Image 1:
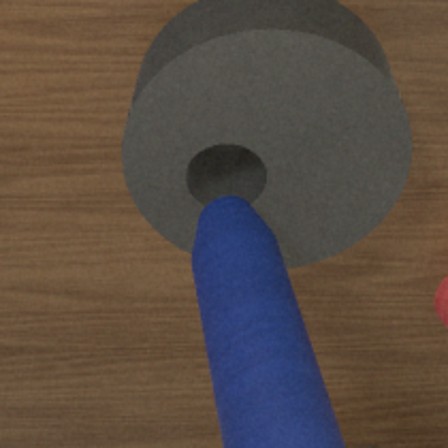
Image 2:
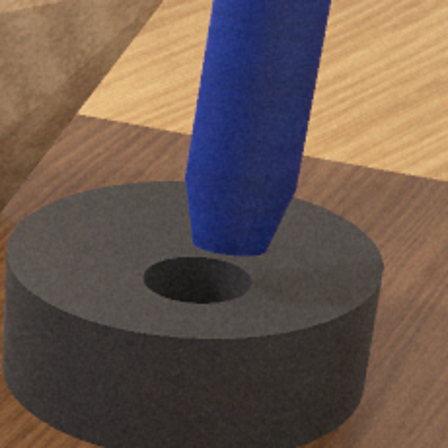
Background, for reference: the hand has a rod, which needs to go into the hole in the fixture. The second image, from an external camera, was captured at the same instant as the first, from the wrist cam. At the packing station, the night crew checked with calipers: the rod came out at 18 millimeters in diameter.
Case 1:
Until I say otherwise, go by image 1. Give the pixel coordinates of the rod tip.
[226, 218]
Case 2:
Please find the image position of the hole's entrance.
[226, 177]
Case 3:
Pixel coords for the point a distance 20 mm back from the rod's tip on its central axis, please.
[244, 289]
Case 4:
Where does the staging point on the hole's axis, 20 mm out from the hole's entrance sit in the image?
[224, 243]
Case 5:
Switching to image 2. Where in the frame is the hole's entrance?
[197, 279]
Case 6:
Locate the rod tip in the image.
[229, 246]
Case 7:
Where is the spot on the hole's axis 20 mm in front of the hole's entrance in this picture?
[208, 169]
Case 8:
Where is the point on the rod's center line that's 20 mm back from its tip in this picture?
[250, 126]
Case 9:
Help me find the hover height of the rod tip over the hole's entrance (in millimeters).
7
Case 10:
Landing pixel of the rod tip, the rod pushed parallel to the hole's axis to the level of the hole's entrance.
[225, 285]
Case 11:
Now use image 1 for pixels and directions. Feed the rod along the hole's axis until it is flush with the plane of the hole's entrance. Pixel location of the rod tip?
[226, 195]
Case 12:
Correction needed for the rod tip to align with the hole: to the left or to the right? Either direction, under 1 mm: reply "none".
none
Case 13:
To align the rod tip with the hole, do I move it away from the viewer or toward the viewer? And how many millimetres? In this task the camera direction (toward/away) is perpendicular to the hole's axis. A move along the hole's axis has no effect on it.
5 mm toward
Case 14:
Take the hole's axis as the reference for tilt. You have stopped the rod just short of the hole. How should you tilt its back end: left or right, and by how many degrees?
Left, 11°
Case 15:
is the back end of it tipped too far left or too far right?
right
